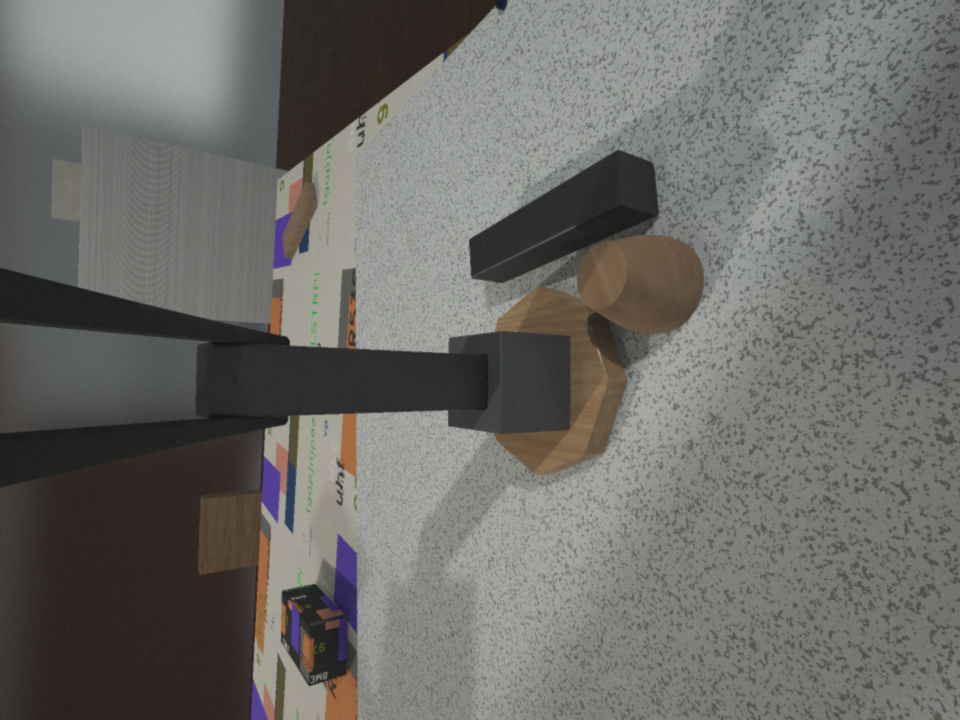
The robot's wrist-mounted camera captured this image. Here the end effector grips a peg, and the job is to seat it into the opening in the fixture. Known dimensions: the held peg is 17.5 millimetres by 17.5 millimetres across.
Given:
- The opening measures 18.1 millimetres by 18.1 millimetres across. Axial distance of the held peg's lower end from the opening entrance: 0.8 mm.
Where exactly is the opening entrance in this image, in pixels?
(472, 382)
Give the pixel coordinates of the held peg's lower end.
(470, 381)
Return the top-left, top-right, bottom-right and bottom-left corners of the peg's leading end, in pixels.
(455, 356), (486, 354), (486, 409), (454, 407)
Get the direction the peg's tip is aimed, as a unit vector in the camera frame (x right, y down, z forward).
[0.78, 0.02, 0.62]
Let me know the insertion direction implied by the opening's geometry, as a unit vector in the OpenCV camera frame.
[0.82, 0.03, 0.57]
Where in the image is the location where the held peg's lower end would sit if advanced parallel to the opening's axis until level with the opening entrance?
(472, 381)
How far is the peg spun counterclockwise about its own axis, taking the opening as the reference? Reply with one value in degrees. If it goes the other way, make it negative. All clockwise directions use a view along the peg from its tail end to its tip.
0
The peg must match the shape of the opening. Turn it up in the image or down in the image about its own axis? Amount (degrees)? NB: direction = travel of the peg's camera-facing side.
0°
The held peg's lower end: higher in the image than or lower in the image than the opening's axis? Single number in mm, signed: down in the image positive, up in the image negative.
0.0
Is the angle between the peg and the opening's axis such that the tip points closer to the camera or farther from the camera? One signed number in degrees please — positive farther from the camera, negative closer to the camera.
+4
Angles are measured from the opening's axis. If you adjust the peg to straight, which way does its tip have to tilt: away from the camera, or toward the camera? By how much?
Toward the camera, 4 degrees
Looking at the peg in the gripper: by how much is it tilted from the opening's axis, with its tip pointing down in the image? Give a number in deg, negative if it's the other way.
0
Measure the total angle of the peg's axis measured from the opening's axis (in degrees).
4
